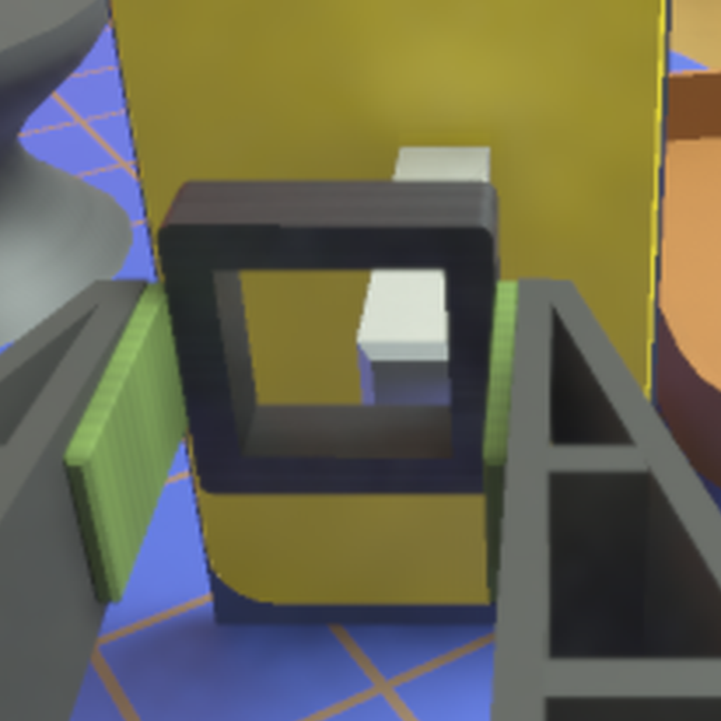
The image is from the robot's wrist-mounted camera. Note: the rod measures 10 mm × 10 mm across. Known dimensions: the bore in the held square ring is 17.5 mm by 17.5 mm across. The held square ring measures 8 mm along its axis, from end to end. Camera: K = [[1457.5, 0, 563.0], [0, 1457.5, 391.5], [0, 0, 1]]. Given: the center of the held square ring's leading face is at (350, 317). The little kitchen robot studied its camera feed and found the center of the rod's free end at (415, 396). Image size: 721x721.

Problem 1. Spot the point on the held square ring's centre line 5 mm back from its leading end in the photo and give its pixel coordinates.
(342, 348)
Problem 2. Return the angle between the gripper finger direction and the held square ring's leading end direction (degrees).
0°
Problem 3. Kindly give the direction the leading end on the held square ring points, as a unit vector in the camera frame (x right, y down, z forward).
[0.00, -0.55, 0.83]
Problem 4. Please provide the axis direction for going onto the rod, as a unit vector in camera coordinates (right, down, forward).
[0.00, -0.55, 0.83]
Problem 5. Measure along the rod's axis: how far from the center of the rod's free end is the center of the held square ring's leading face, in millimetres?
4 mm
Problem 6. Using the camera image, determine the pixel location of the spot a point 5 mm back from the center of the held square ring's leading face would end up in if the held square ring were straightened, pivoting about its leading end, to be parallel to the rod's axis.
(342, 348)
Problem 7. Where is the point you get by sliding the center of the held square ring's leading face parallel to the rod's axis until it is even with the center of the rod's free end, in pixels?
(355, 294)
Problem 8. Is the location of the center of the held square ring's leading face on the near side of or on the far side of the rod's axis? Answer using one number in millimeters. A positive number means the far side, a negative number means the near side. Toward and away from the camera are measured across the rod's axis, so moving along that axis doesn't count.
-9
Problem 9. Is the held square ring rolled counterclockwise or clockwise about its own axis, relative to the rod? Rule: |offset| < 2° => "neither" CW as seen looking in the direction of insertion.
neither
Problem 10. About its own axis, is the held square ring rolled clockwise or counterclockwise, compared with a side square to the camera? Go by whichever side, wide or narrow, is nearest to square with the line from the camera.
counterclockwise
